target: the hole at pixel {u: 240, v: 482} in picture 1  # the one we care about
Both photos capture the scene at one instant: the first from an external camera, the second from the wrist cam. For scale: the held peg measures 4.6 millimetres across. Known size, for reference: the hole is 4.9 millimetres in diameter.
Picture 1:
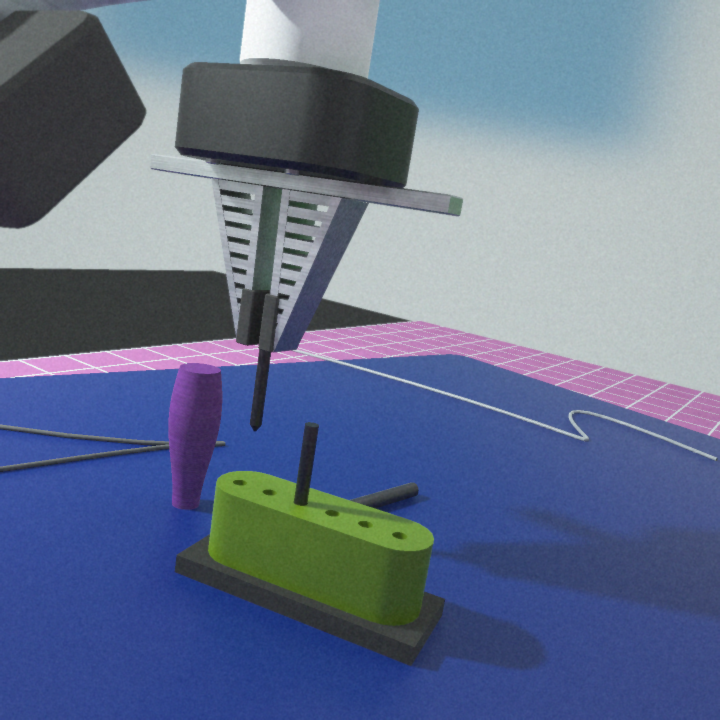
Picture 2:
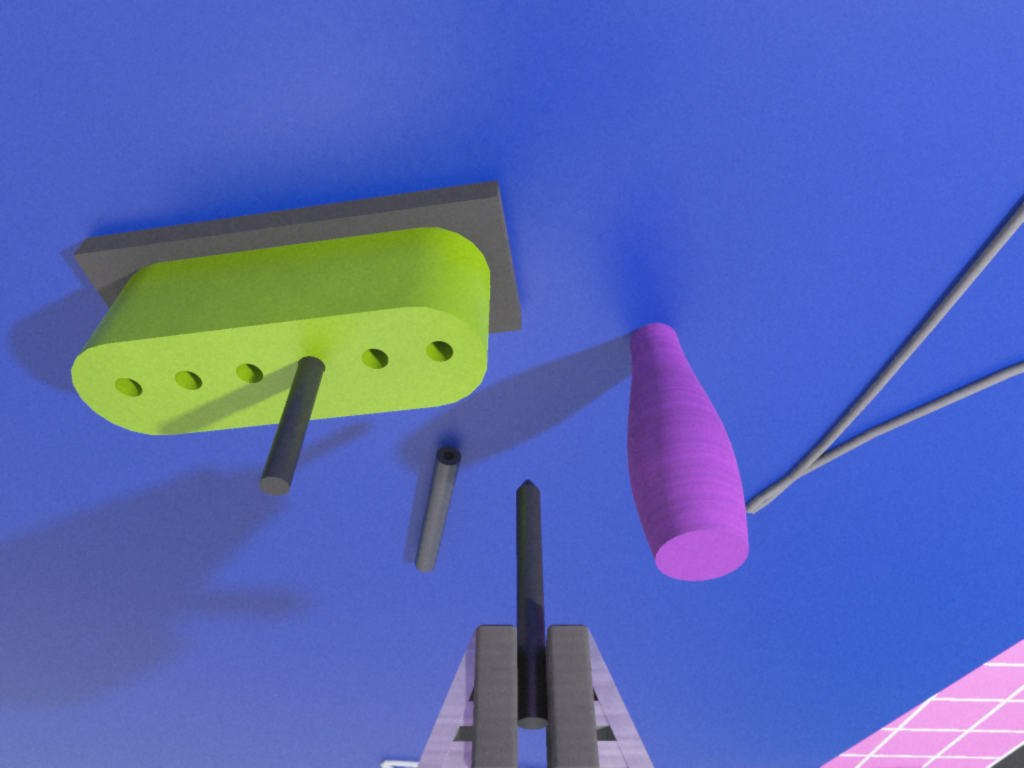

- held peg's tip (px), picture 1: x=254, y=431
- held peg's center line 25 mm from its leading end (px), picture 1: x=263, y=367
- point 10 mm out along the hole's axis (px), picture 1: x=243, y=455
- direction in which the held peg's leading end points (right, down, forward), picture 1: [-0.15, 0.97, 0.21]
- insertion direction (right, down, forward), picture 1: [-0.15, 0.97, 0.21]
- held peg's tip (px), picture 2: x=527, y=481
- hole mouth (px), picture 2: x=439, y=351
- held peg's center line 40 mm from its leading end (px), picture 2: x=531, y=689
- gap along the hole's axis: 8.8 mm
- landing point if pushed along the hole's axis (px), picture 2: x=527, y=446
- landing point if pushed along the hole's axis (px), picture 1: x=252, y=452
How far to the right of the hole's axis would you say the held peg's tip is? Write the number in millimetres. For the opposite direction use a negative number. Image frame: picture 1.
2.9
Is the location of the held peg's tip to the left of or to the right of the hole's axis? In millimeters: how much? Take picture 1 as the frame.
right, 2.9 mm
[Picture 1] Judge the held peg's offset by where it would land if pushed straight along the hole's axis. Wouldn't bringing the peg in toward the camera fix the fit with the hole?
Yes
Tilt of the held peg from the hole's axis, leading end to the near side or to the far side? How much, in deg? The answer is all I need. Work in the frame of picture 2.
0.0°
